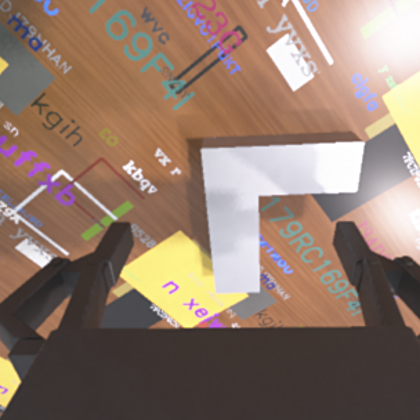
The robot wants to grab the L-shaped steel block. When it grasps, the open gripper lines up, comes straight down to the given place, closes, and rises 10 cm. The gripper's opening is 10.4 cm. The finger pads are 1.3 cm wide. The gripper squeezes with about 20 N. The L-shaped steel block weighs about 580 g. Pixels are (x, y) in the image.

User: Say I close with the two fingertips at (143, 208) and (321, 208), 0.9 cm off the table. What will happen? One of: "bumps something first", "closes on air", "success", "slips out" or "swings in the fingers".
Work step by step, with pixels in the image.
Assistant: Way in: clear.
The fingers overlap it by 0.8 cm from their tips.
Width at the pads: 2.8 cm
Once gripped, the pads press on it head-on.
Weight: about 580 g
Center of mass: (257, 202), 1.4 cm horizontally from the middle of where it's gripped
The pads can hold that.
Answer: success
